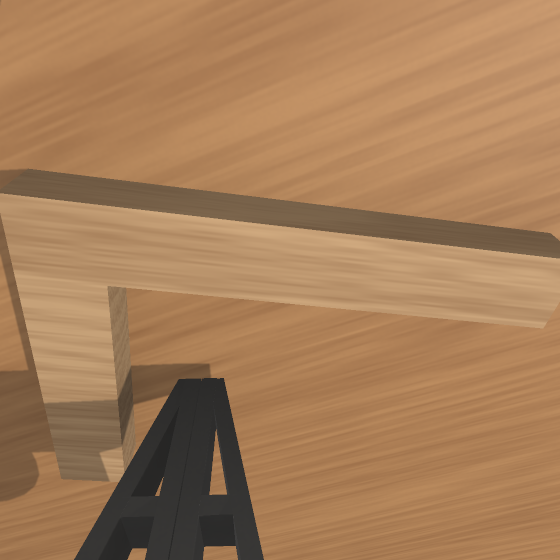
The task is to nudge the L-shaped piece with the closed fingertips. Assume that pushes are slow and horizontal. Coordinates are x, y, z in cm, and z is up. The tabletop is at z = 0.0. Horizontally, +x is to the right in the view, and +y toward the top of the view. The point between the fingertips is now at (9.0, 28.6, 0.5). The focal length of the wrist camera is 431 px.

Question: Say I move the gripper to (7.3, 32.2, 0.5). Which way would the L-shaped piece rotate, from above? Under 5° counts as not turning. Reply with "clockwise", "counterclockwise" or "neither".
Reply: clockwise

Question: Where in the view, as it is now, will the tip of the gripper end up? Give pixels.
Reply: (86, 248)

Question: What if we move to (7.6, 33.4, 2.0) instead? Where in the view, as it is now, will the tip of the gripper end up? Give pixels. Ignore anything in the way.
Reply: (49, 223)

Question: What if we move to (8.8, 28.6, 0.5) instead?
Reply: (197, 389)

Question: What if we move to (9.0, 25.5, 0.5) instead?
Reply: (214, 471)
